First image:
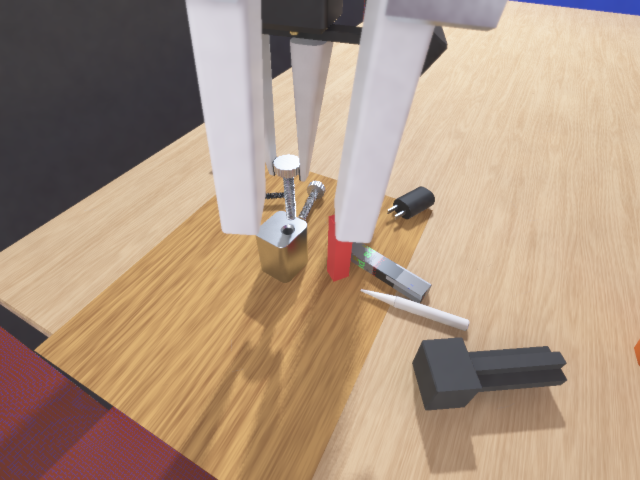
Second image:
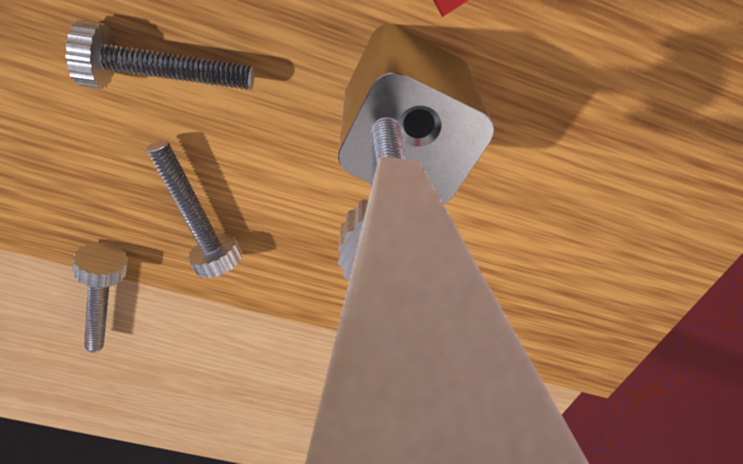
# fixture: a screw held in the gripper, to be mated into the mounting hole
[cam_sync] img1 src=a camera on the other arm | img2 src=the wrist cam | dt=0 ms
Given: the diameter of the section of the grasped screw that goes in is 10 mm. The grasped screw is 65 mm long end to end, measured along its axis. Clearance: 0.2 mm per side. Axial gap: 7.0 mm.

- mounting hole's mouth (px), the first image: (287,229)
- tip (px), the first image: (291,217)
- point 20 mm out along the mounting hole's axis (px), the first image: (286,214)
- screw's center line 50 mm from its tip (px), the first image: (288,175)
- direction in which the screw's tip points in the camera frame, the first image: [-0.01, 0.69, 0.72]
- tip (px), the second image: (386,131)
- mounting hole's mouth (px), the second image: (419,126)
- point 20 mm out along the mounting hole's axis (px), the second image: (424,155)
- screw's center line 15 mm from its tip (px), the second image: (387,153)
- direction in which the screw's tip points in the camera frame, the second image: [0.00, -0.58, 0.82]
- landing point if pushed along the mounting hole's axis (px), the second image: (385,122)
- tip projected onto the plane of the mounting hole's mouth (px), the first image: (291,222)
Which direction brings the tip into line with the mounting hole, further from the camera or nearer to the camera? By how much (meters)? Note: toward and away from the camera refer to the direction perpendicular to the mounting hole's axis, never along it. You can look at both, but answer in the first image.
nearer, 0.0101 m
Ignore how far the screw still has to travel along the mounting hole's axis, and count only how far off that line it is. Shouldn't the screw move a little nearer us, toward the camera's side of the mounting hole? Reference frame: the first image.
Yes
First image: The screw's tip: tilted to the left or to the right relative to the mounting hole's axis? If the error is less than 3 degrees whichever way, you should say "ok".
ok
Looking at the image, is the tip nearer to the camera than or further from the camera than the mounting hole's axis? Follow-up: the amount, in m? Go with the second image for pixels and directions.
nearer, 0.0030 m
